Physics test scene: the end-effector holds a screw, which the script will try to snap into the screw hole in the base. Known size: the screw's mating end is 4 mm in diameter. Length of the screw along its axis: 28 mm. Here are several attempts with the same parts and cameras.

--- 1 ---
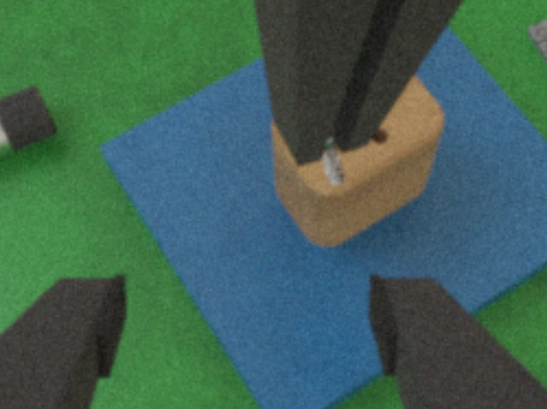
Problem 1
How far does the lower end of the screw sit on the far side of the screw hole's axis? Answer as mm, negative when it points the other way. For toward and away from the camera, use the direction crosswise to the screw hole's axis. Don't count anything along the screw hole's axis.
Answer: -26.1
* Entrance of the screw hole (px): x=380, y=135

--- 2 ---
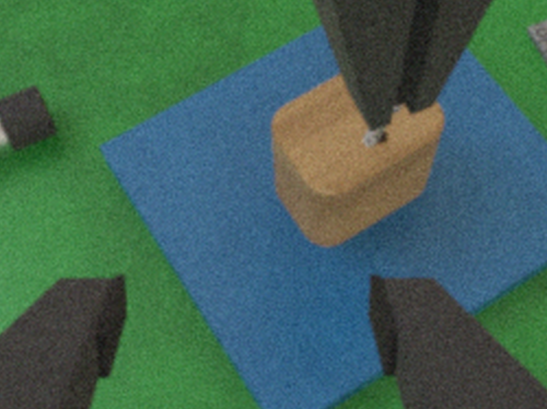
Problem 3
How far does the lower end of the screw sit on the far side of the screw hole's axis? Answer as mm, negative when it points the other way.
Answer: -3.6
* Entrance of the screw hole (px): x=380, y=135

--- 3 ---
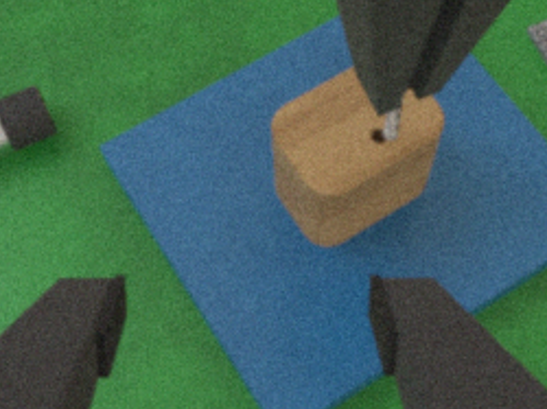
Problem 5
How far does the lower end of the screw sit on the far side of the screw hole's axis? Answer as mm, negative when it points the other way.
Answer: -0.4
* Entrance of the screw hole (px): x=380, y=135

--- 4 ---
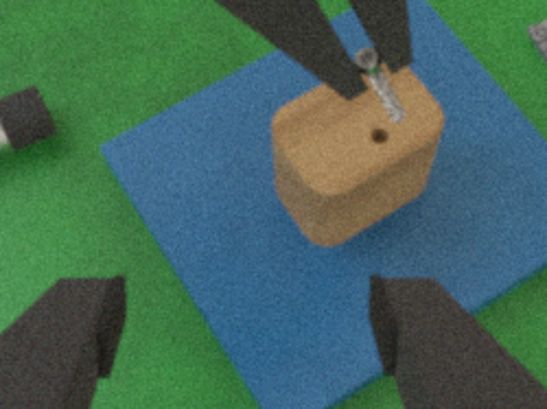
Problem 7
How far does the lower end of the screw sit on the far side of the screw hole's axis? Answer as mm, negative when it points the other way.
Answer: -5.4
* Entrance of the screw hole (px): x=380, y=135

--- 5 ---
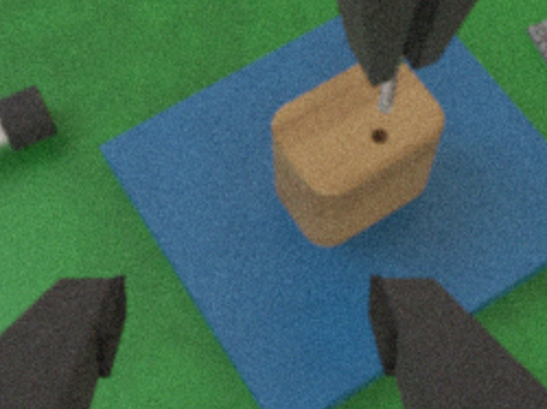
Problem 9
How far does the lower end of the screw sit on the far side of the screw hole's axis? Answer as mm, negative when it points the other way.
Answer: 0.0
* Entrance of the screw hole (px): x=380, y=135

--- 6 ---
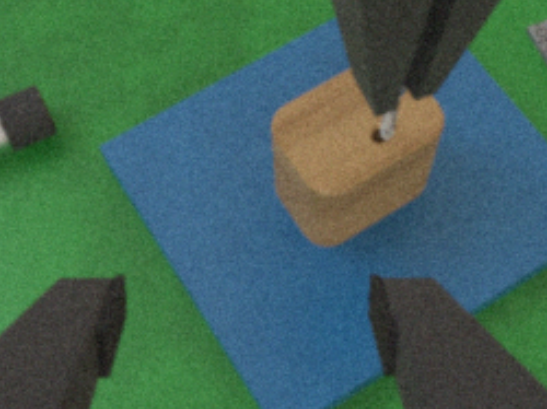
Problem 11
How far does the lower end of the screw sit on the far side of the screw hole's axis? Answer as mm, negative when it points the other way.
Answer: +0.5
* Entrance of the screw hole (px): x=380, y=135

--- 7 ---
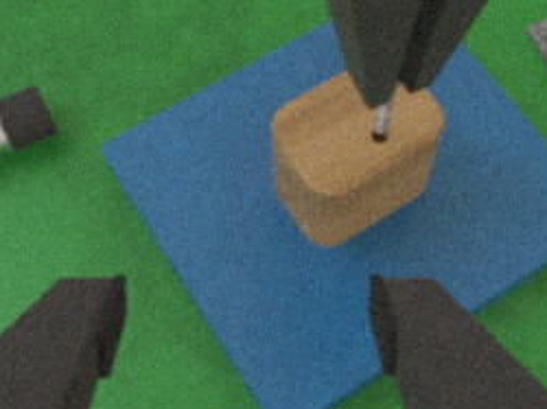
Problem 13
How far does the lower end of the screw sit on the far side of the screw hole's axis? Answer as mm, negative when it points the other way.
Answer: -0.1
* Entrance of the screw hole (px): x=380, y=135
